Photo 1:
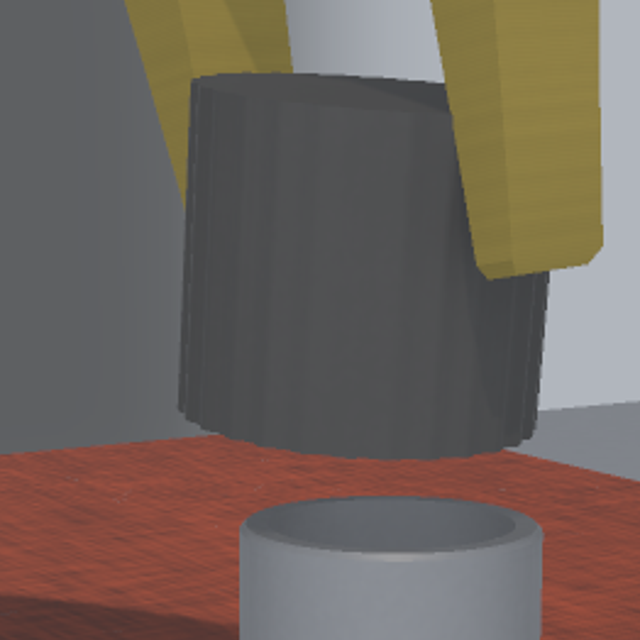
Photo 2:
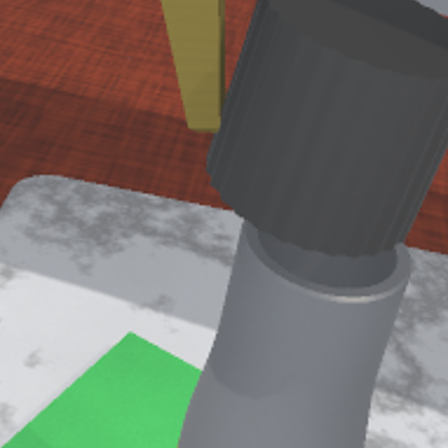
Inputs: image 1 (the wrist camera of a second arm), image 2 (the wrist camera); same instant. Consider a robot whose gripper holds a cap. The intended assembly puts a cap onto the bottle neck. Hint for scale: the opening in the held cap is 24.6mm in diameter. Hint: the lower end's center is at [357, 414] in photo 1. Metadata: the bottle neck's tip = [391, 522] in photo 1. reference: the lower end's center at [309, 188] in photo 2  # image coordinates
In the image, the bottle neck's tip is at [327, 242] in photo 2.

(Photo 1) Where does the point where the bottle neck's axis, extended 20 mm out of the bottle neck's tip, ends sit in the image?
[394, 270]

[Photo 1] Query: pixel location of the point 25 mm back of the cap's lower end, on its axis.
[377, 99]

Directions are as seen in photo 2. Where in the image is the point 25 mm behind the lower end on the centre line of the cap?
[372, 24]

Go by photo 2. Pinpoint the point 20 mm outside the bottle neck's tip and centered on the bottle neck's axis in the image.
[362, 117]

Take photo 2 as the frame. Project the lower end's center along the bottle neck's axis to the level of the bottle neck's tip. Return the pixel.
[296, 237]

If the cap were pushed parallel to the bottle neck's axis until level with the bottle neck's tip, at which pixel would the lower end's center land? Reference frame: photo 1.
[356, 514]

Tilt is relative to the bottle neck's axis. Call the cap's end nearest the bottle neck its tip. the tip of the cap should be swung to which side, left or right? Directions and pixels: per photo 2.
right

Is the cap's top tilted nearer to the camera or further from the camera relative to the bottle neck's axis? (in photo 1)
Nearer

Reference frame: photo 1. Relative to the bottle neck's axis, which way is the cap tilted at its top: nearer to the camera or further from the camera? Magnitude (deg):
Nearer, 5°

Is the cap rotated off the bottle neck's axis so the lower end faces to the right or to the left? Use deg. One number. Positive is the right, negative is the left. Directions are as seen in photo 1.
-3

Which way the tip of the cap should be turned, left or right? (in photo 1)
It should be turned to the right.
